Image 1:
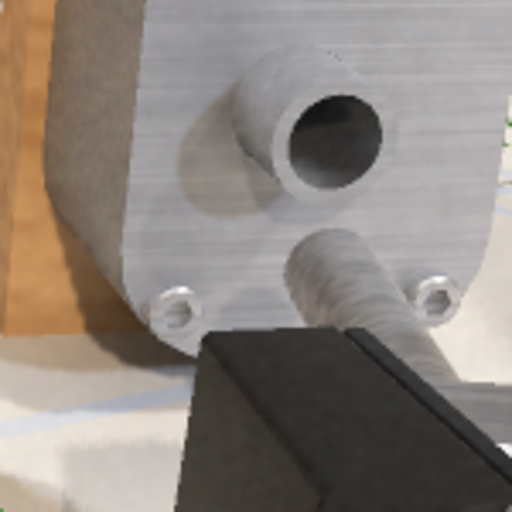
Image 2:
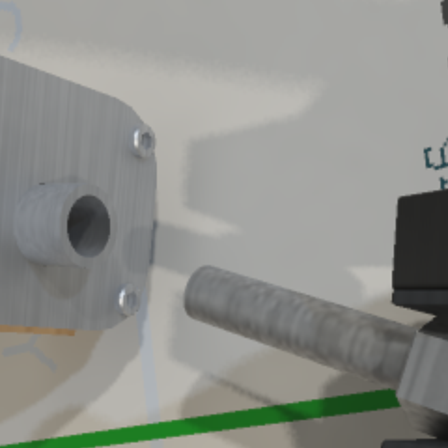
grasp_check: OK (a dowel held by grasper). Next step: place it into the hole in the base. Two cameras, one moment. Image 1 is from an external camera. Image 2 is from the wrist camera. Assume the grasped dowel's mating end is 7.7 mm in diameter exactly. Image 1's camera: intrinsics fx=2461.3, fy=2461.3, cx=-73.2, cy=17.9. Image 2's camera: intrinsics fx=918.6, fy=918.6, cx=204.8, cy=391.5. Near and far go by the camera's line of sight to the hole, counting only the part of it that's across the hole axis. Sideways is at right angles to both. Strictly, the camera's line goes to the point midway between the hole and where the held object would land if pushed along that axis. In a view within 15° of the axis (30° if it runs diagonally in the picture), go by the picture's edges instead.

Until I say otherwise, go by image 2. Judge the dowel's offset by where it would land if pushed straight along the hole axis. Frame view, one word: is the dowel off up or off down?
down

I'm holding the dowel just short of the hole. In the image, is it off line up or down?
down

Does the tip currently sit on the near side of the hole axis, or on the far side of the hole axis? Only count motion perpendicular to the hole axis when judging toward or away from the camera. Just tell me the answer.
Far side

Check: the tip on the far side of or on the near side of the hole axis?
Far side

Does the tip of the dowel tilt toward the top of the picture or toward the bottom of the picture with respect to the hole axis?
Up

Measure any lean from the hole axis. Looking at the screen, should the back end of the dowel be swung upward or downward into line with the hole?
upward

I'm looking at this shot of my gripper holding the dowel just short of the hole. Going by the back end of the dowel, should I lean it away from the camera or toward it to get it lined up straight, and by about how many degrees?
Away from the camera, 2°

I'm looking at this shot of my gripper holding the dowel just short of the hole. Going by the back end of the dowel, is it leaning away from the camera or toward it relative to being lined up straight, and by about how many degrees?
Toward the camera, 2°
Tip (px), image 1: (331, 272)
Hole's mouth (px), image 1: (335, 142)
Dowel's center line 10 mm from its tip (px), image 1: (361, 322)
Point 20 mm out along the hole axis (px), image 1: (437, 229)
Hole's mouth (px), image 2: (89, 226)
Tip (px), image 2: (202, 292)
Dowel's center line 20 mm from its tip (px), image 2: (324, 332)
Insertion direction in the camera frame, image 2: [-0.80, -0.13, 0.59]
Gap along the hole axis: 1.8 cm
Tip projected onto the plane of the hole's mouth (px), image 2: (104, 284)
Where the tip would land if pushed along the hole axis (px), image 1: (246, 189)
